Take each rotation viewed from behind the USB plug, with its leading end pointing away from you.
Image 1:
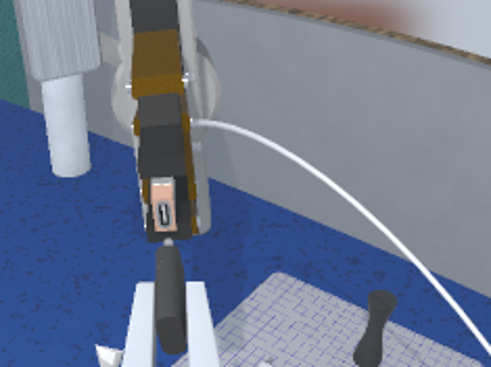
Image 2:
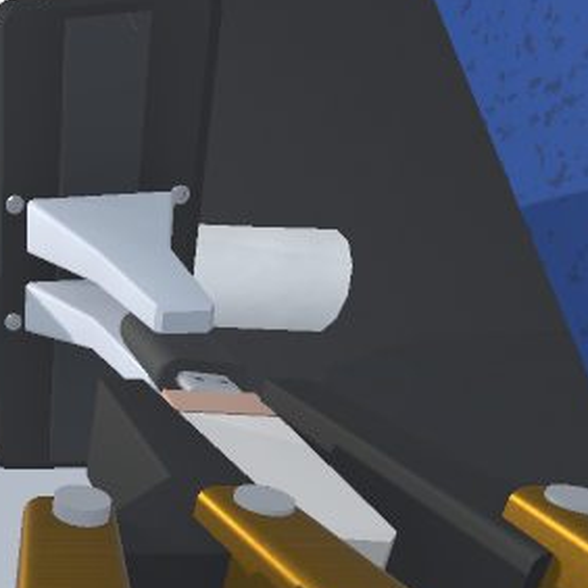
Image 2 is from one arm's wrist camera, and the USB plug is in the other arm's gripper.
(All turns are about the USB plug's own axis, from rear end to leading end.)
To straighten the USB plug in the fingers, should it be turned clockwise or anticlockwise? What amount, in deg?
9° clockwise

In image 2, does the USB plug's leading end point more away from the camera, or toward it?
Toward
